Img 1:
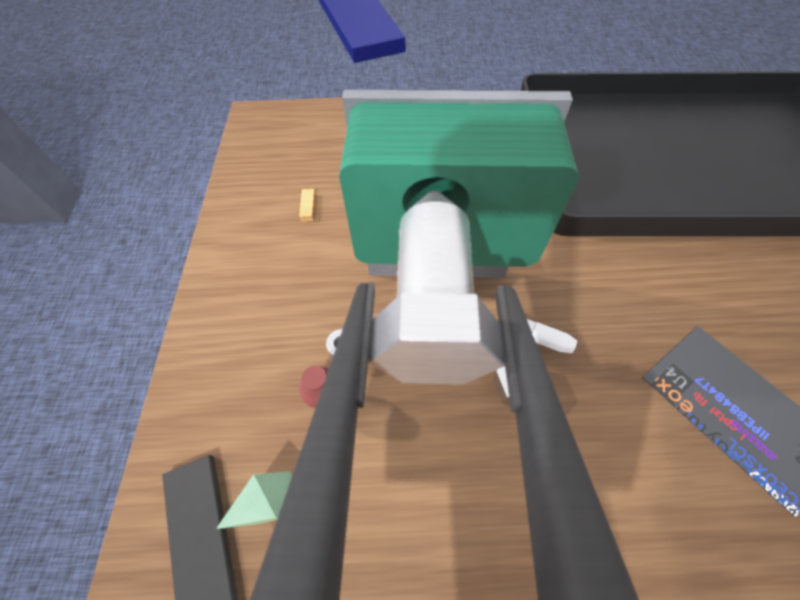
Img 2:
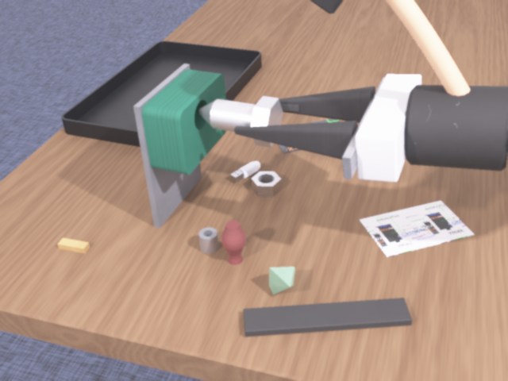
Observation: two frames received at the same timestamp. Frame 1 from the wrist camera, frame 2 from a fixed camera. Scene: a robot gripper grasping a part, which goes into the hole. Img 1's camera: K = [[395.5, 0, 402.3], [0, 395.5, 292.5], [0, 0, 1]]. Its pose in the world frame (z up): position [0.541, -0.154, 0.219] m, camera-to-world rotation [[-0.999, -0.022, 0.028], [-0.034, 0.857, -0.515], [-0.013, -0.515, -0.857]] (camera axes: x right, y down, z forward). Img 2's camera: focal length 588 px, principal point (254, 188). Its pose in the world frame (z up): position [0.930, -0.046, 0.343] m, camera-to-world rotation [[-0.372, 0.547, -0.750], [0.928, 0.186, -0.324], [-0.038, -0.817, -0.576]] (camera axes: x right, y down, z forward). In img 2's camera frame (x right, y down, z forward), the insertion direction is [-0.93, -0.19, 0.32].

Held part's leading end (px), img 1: (434, 196)
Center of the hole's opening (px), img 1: (435, 202)
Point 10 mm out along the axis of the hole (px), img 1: (435, 222)
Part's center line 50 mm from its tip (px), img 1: (435, 312)
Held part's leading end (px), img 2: (200, 111)
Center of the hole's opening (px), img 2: (201, 114)
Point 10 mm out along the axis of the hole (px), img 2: (211, 116)
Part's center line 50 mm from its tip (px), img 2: (255, 120)
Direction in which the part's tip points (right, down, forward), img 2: [-0.93, -0.19, 0.32]
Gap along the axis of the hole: 0.1 mm
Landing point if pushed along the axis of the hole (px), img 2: (200, 111)
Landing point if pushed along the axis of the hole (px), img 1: (434, 195)

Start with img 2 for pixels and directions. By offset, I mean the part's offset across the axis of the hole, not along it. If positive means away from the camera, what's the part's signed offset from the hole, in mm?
-2.5 mm

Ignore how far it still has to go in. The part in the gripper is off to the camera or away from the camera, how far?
To the camera, 2.5 mm.

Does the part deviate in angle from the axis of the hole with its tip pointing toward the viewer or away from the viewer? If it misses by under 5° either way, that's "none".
none

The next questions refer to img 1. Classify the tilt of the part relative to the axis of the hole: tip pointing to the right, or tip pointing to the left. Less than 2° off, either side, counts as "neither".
neither
